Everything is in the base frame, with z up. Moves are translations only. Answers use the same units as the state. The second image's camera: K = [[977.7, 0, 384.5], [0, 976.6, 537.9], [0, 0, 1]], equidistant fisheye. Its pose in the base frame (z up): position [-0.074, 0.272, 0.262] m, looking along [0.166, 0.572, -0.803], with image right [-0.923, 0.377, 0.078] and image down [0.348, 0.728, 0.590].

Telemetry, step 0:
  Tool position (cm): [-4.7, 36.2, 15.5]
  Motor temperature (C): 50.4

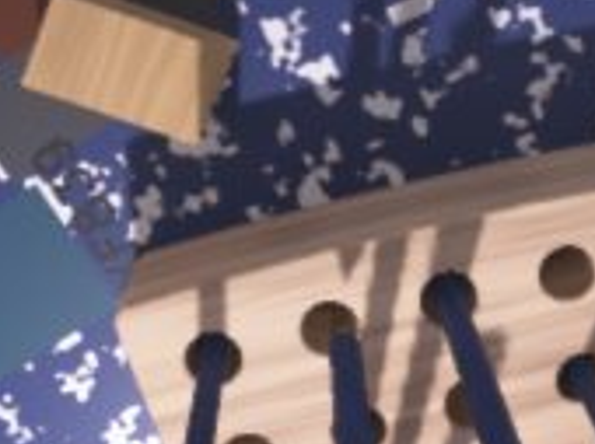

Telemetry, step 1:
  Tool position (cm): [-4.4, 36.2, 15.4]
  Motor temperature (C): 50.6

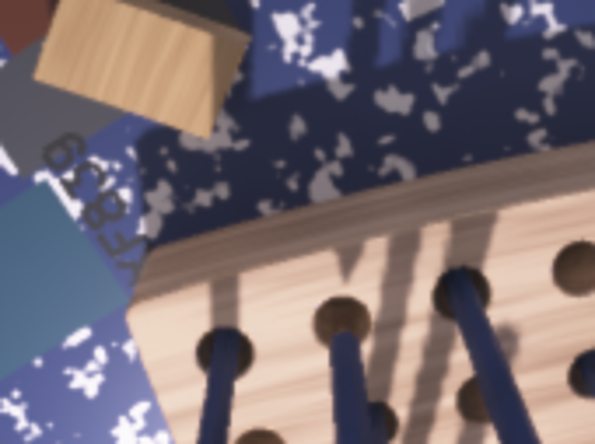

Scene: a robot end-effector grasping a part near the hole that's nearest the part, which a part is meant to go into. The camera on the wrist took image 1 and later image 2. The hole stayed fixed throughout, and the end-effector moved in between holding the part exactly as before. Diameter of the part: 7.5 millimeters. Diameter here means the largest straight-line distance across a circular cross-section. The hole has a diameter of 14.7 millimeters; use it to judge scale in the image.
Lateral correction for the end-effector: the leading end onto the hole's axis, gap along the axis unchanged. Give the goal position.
[-4.3, 36.5, 15.4]
